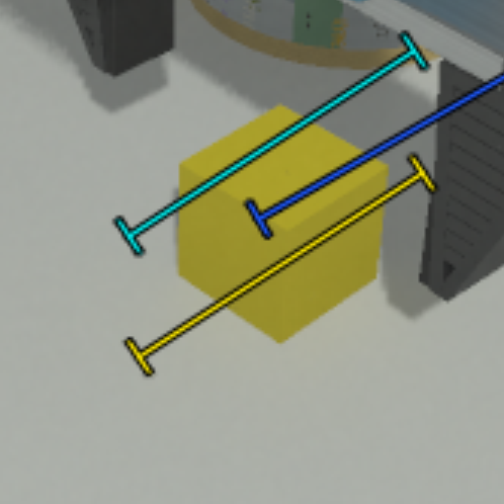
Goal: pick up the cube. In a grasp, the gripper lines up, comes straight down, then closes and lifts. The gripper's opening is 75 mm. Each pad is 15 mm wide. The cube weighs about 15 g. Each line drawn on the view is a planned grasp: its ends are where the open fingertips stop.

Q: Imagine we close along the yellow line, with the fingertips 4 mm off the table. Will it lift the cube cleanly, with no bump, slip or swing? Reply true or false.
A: true
